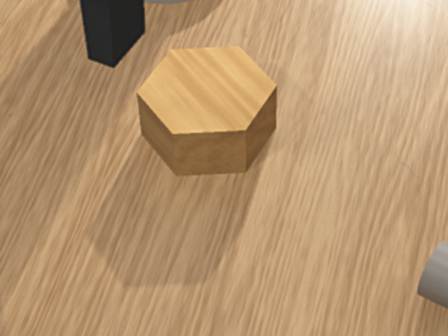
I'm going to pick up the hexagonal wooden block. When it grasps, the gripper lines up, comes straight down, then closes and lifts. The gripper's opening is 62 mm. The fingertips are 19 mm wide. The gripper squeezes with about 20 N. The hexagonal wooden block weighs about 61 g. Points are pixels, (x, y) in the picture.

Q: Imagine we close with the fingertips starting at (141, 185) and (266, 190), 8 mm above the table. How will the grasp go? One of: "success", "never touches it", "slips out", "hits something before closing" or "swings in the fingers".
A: never touches it
